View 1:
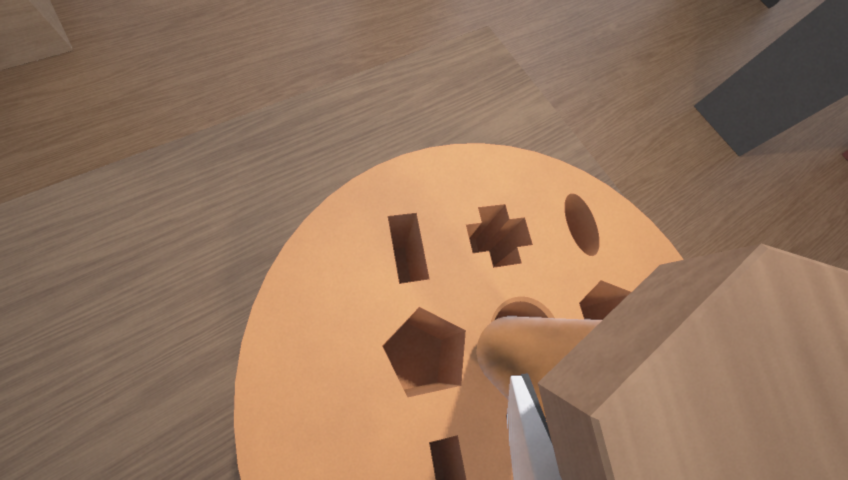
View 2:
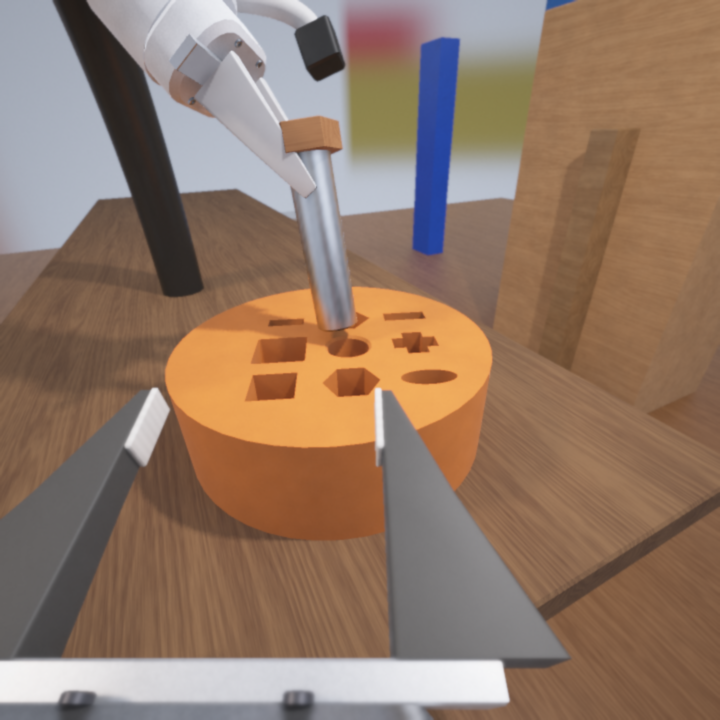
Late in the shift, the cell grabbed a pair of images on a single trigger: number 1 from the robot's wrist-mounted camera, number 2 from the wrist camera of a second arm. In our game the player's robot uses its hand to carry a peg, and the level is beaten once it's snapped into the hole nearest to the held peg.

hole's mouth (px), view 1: (525, 333)
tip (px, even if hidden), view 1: (510, 351)
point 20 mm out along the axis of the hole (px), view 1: (544, 328)
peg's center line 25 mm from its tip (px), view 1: (525, 358)
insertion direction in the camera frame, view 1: [-0.16, 0.33, 0.93]
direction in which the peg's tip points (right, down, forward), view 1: [0.01, 0.19, 0.98]
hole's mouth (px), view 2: (348, 345)
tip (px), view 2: (338, 326)
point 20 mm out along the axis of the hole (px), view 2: (347, 321)
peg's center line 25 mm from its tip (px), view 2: (332, 294)
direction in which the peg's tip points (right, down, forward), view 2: [0.15, 0.93, 0.34]
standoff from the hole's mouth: 9.9 mm
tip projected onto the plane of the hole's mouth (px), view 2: (338, 338)
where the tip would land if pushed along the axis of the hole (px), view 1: (502, 352)
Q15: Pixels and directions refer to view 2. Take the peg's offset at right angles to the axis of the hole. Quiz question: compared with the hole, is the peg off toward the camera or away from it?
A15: Away from it
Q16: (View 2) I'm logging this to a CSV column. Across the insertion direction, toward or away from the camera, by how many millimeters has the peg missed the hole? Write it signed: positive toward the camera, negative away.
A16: -13.4
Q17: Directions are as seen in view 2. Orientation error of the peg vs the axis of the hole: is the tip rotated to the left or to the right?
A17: right
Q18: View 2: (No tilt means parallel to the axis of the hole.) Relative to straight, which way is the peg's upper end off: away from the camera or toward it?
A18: Its upper end is off away from the camera.
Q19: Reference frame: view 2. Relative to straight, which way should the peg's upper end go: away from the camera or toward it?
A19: Its upper end should go toward the camera.
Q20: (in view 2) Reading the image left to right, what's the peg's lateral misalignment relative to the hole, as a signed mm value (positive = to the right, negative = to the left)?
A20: -6.8 mm
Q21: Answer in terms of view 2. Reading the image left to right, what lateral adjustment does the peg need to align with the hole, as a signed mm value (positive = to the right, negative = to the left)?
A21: +6.8 mm
